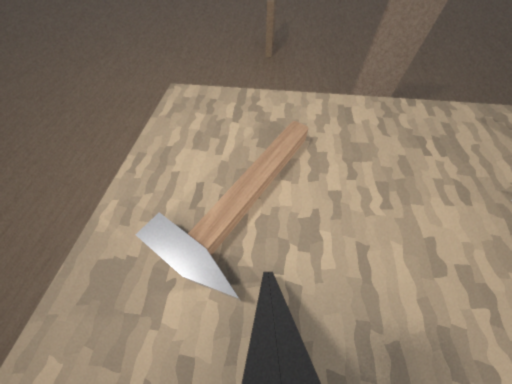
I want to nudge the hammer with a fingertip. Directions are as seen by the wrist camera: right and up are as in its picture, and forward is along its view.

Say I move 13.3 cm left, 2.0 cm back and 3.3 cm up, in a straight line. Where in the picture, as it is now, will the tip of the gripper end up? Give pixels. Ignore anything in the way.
(90, 245)

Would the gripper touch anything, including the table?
Yes
